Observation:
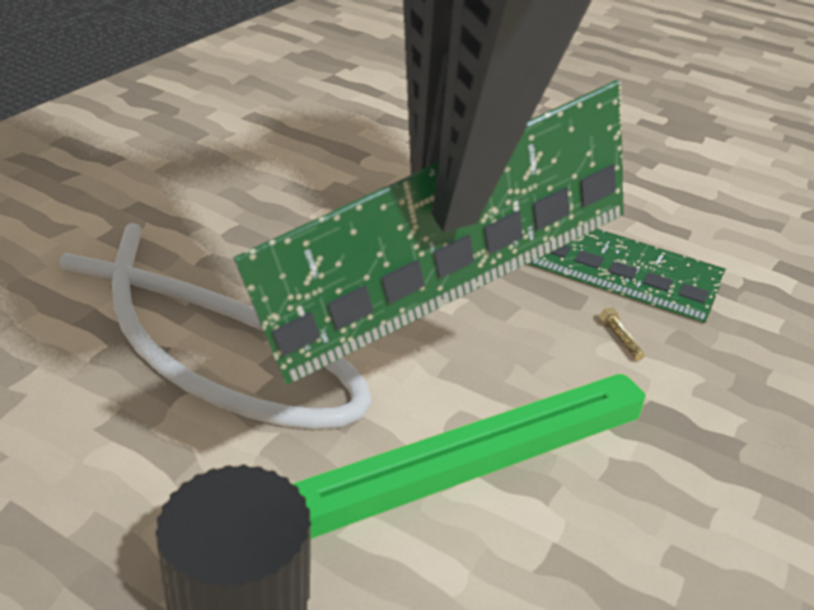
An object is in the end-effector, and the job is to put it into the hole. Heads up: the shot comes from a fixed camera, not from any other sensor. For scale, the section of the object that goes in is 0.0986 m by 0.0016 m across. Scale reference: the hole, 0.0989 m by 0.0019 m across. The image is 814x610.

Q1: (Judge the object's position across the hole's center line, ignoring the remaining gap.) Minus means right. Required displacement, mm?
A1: -9.2 mm
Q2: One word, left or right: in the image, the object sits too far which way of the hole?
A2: left
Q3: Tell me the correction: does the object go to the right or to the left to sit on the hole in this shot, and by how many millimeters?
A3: To the right, 9.2 millimeters
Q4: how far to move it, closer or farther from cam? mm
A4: farther, 6.9 mm
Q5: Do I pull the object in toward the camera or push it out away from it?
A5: Push it out away from the camera, 6.9 mm.
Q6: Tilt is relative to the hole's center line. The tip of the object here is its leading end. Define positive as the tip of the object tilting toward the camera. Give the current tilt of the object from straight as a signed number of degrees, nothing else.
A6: -8
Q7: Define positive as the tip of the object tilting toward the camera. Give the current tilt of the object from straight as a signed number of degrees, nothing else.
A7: -8
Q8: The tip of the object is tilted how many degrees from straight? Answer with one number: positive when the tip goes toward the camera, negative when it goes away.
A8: -8°
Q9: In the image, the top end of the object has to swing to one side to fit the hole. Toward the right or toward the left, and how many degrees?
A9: Toward the right, 14°
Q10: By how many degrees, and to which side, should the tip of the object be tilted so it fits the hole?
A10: 14° to the left
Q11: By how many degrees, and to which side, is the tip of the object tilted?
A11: 14° to the right
